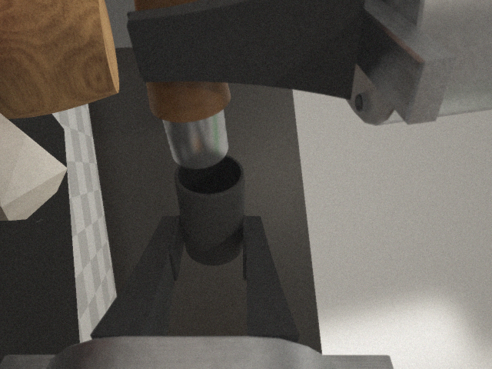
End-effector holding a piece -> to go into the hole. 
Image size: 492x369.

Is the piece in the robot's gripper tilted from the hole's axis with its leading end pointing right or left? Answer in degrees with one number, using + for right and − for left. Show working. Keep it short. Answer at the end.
Leading end at [200, 151]
20 mm back along its center line: [189, 96]
If it were straight, that would be at [195, 95]
The difference has a component of 5.7 px left
At about 3.49 px/mm, that's 5.7 / 3.49 = 1.6 mm
Its tail end leans asin(1.6 / 20) = 5° that way, so its leading end points right
=> 5
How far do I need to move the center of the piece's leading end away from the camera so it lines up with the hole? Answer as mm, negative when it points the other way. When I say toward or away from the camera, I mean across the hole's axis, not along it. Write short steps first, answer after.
Leading end at [200, 151], hole at [209, 172]
Gap along the axis ≈ 3.8 mm
Pushed straight in, it lands at [201, 160]
Its miss has a component of 12.6 px away from the camera
Scale that way ≈ 1.9 px/mm
Offset = 12.6 / 1.9 = 6.6 mm
=> -6.6
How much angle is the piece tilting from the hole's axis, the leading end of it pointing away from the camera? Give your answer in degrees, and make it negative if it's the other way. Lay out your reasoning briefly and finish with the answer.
If it were straight, the piece would be seen about 54° from end-on
It's seen about 53° from end-on
Its tail end leans 54 - 53 = 1° toward the camera, so its leading end points away from the camera
=> 1
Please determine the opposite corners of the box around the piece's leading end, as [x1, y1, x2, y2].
[174, 135, 227, 168]
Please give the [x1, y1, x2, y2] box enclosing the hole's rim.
[178, 154, 241, 194]
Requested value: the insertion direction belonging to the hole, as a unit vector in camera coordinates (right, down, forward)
[-0.01, 0.75, 0.66]
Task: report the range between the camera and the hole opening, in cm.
11.7 cm
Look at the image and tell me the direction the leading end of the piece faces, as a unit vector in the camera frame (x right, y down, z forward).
[0.07, 0.73, 0.68]
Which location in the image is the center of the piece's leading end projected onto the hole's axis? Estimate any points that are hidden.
[208, 163]
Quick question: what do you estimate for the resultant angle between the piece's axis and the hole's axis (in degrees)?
5°
